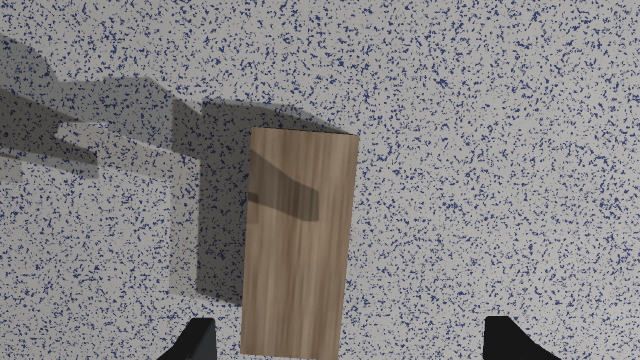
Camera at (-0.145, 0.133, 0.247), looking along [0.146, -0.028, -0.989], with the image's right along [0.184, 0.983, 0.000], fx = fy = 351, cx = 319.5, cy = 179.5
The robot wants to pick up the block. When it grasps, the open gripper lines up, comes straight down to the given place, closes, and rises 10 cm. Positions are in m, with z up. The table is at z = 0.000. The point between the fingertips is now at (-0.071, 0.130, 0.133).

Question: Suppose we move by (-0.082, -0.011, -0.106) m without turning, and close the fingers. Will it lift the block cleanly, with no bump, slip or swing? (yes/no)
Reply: no
